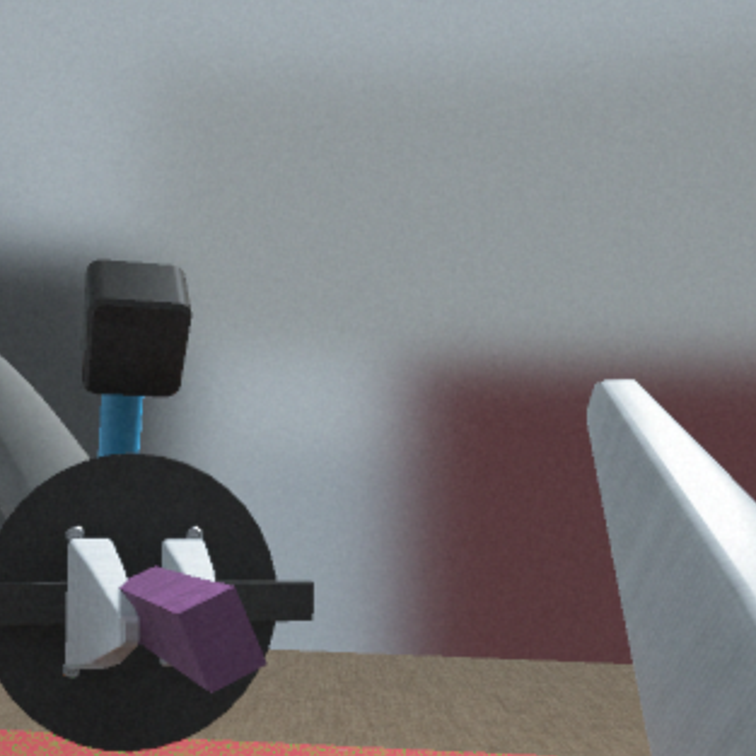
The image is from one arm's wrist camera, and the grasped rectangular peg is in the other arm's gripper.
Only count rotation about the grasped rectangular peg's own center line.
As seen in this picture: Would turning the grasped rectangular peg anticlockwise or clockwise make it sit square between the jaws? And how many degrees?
24 degrees clockwise

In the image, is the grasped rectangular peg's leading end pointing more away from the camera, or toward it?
toward

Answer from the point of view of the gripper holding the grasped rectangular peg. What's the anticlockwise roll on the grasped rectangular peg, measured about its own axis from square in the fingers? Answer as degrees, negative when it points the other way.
-24
